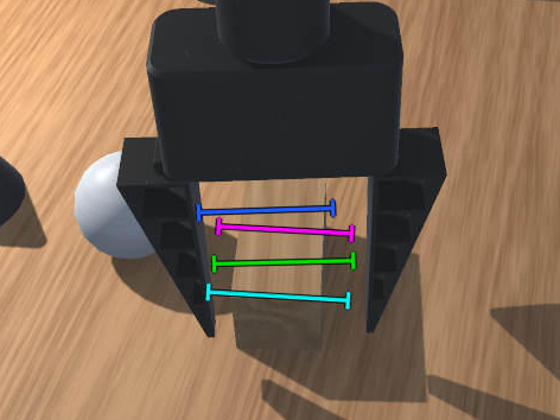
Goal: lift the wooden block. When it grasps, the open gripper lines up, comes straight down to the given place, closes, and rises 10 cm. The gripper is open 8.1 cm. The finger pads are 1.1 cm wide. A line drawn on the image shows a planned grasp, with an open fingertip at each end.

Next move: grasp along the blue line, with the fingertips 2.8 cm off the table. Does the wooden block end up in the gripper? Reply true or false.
true
